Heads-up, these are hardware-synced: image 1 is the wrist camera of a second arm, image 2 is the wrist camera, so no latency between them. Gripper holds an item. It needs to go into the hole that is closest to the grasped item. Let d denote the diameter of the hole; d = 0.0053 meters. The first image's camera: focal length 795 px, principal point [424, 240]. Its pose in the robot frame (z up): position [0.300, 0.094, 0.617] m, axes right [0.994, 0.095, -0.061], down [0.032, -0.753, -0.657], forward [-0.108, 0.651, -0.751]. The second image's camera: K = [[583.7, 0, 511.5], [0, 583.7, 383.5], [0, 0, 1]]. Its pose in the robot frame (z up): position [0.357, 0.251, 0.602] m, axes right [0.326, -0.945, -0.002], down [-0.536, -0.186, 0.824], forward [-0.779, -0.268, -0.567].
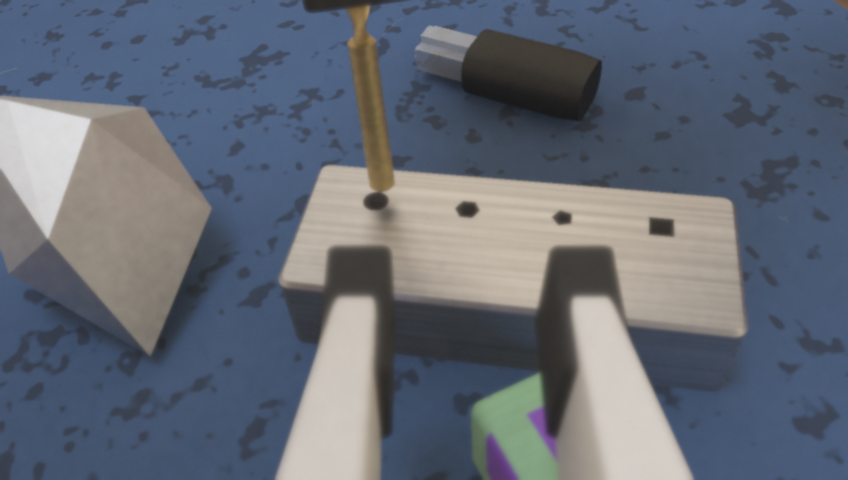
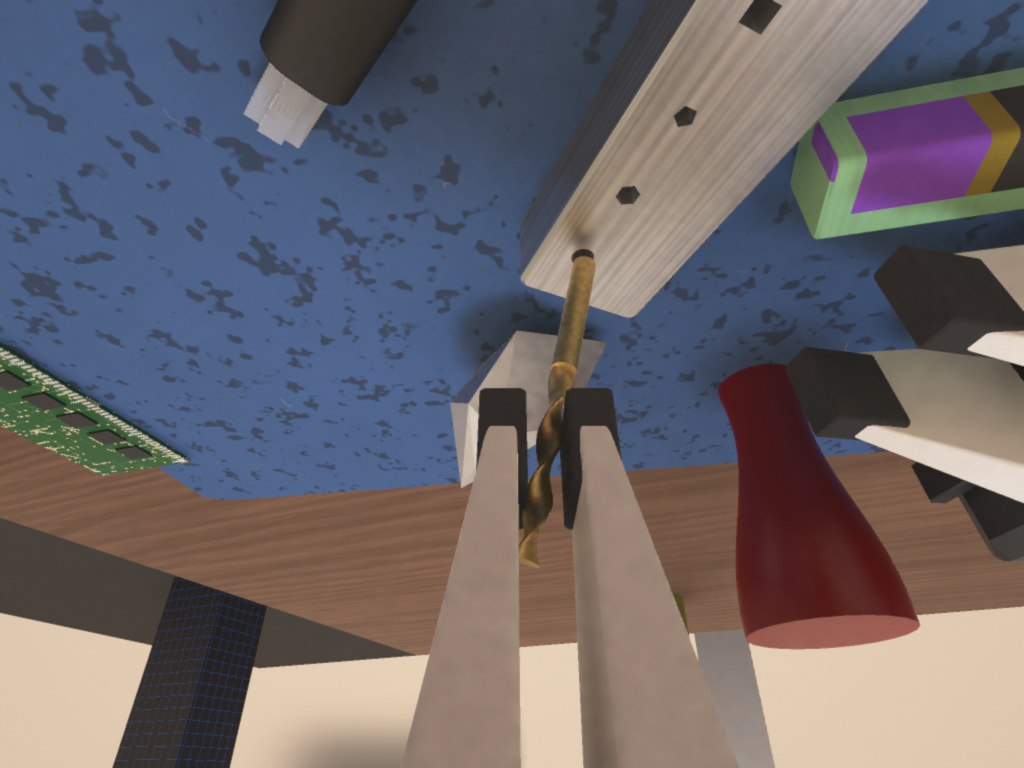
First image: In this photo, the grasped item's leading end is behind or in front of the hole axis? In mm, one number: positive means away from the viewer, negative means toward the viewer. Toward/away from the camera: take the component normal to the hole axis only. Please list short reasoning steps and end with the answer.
The first image: leading end at [382, 186], hole at [375, 201]
The second image: leading end at [584, 263], hole at [582, 257]
Let g be the gap along the axis, d the offset away from the first image's camera, and s the offset to the right in the first image
s ≈ 1.8 mm
In the first image it looks 2.8 mm out along the axis: 0.7 g + 0.71 d - 0.01 s = 2.8
In the second image it looks 0.3 mm across the axis (right is positive): -0.97 d + 0.26 s = 0.3
Solving: g = 3.9 mm, d = 0.2 mm
Answer: 0.2
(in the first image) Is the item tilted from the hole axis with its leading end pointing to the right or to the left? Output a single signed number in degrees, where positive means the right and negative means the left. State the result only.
0
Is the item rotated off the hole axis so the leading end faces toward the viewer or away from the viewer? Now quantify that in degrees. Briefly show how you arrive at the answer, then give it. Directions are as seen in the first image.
Leading end at [382, 186]
30 mm back along its center line: [362, 46]
If it were straight, that would be at [365, 63]
The difference has a component of 20.6 px away from the viewer
At about 3.37 px/mm, that's 20.6 / 3.37 = 6.1 mm
Its rear end leans asin(6.1 / 30) = 12° that way, so its leading end points toward the viewer
Answer: 12° toward
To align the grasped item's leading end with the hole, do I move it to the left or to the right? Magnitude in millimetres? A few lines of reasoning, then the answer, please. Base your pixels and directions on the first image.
Leading end at [382, 186], hole at [375, 201]
Gap along the axis ≈ 3.8 mm
Pushed straight in, it lands at [384, 199]
Its miss has a component of 8.8 px to the right
Scale that way ≈ 4.88 px/mm
Offset = 8.8 / 4.88 = 1.8 mm
Answer: 1.8 mm left
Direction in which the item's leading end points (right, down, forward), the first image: [0.09, 0.79, 0.60]
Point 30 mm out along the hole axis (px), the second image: [592, 361]
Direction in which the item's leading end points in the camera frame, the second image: [0.20, -0.80, 0.57]
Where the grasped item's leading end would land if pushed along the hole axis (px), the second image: [583, 251]
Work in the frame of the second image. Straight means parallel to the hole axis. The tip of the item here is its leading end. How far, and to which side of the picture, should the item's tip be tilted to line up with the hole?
11° to the left
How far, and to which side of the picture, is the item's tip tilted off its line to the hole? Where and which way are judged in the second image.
11° to the right
